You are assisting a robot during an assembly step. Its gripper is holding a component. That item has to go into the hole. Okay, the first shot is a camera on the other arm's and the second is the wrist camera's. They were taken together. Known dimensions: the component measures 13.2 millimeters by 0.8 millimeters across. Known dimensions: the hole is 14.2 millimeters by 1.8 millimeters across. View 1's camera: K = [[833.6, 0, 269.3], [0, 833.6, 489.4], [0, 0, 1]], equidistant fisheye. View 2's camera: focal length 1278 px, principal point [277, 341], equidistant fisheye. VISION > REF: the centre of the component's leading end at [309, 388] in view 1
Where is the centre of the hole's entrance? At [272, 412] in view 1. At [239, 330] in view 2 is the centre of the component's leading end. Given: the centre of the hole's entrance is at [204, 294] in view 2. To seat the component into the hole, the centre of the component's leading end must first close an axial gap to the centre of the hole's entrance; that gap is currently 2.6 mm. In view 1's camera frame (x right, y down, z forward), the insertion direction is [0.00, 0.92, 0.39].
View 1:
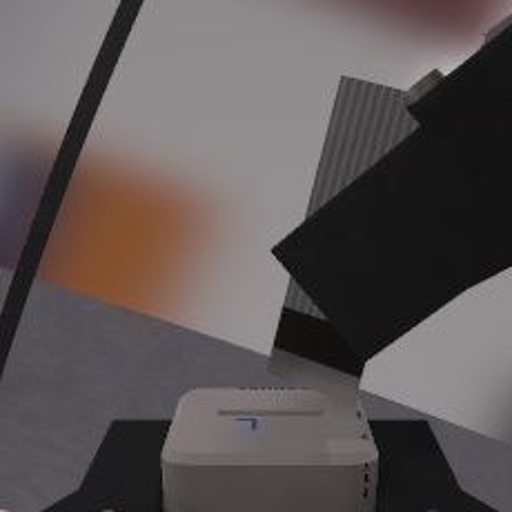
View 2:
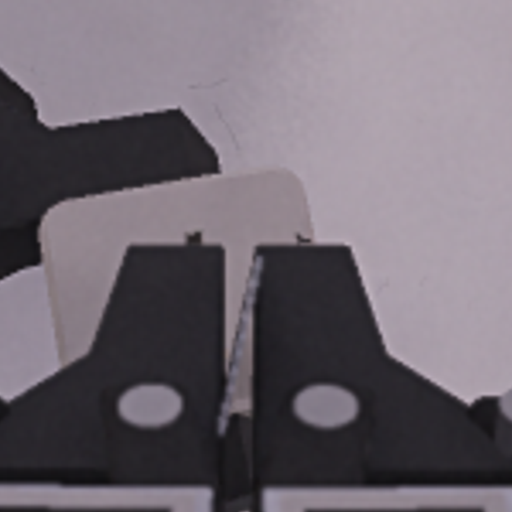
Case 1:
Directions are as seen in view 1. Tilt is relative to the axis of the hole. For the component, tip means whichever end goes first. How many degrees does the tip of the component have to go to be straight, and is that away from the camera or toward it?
4°, toward the camera

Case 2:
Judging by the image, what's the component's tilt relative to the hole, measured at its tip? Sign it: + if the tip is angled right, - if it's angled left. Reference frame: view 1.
-13°

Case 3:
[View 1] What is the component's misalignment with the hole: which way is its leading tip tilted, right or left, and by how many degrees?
Left, 13 degrees

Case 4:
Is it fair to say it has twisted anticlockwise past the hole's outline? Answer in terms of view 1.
No

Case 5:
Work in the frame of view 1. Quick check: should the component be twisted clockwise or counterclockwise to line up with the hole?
counterclockwise

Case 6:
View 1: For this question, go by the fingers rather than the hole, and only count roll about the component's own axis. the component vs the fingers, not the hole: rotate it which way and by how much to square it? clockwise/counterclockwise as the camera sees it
counterclockwise, 12°

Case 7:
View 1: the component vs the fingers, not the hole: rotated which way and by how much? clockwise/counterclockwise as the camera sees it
clockwise, 12°

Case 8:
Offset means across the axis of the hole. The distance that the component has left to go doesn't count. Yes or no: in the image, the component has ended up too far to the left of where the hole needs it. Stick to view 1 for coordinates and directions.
No

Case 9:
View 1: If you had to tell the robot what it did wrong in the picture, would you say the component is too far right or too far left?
I'd say it's too far right.

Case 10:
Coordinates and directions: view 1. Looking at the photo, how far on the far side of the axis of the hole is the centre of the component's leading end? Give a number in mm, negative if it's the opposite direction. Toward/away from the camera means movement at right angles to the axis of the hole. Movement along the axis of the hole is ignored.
2.9

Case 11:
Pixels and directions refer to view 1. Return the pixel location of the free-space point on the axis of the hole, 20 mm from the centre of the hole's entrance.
[272, 266]

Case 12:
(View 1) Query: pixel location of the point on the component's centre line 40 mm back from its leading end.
[385, 103]

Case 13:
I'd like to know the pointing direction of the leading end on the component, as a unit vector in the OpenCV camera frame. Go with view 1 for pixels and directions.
[-0.23, 0.87, 0.44]

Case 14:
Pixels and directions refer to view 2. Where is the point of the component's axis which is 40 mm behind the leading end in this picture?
[240, 344]

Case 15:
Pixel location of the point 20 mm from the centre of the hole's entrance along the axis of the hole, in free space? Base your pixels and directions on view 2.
[204, 242]

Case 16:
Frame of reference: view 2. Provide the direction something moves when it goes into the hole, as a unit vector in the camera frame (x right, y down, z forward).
[-0.05, 0.20, 0.98]

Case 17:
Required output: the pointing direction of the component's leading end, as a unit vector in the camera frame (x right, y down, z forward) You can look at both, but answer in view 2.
[-0.03, -0.03, 1.00]

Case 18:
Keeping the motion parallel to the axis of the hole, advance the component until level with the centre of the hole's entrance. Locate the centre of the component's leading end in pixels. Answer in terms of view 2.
[239, 336]

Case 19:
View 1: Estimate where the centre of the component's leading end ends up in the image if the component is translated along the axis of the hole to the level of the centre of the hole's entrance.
[309, 406]
